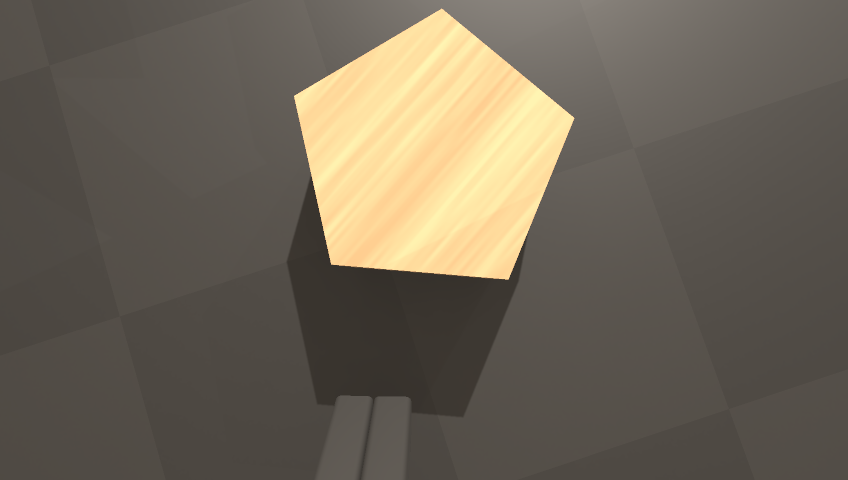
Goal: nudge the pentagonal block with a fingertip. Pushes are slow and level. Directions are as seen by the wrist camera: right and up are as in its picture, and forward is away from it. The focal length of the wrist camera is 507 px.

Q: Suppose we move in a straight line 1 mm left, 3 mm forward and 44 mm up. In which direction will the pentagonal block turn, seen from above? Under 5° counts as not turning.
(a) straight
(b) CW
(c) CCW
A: b
